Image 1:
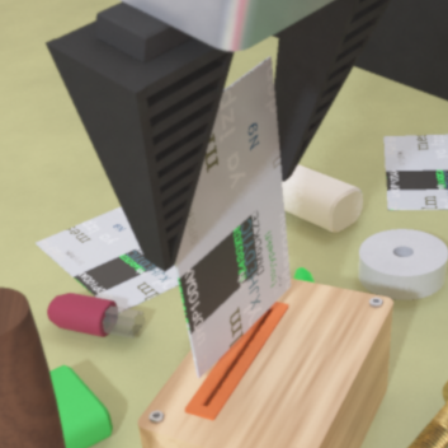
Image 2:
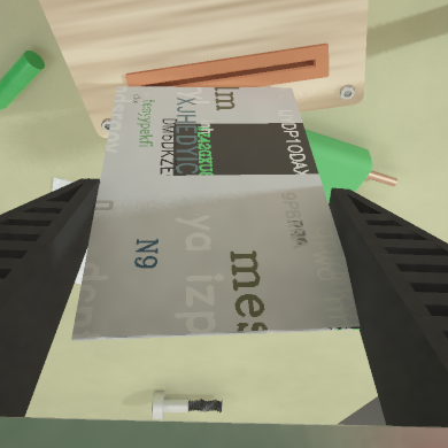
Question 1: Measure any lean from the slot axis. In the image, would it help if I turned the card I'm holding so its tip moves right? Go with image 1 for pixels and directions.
No
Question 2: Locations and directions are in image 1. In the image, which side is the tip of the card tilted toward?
Right
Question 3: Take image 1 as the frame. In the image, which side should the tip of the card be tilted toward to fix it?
Left
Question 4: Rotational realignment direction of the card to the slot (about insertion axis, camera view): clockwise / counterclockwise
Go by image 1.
counterclockwise
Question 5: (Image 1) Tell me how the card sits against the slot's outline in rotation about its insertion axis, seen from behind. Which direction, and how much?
Clockwise, 12 degrees
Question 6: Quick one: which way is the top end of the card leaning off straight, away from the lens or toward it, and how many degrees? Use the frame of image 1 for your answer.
Toward the lens, 3°
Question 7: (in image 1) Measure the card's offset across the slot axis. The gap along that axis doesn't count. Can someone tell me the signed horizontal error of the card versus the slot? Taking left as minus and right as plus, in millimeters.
+3 mm
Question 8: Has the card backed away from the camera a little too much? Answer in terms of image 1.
Yes
